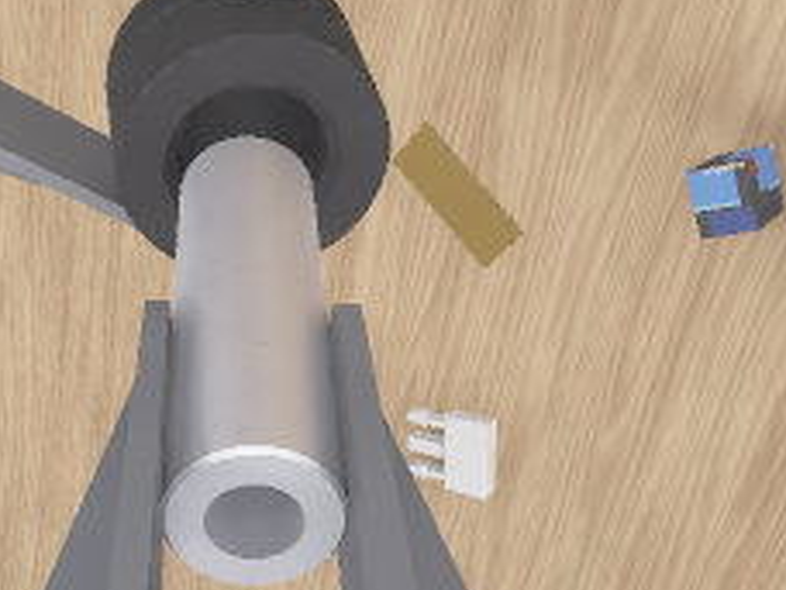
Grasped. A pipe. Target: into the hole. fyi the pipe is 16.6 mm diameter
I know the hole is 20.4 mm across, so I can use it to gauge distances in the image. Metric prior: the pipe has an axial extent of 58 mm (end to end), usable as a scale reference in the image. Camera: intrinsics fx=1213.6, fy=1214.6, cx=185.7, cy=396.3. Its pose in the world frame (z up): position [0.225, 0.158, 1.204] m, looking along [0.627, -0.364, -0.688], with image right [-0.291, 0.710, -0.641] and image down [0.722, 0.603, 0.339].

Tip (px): [246, 197]
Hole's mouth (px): [253, 164]
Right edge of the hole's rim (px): [328, 144]
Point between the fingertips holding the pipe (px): [249, 337]
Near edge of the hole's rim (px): [237, 98]
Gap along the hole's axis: 11.0 mm
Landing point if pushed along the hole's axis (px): [235, 151]
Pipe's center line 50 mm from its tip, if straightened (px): [318, 491]
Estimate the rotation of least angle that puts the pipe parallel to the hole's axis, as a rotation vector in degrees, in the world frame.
[-8, 2, -2]
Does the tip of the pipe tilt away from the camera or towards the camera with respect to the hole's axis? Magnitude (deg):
Away, 7°
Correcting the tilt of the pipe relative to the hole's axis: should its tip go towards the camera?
Yes
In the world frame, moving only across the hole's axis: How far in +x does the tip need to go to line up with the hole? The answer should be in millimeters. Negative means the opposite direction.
1.3
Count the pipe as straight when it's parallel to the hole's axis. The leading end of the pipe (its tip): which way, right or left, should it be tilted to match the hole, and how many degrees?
Left, 6°
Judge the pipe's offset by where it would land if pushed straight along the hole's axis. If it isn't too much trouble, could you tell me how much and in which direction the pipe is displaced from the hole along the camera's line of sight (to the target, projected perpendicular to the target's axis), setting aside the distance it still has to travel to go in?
2.7 mm toward the camera
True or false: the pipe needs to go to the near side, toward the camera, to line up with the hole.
False
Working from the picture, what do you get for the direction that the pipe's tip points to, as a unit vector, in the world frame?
[0.05, -0.64, -0.77]
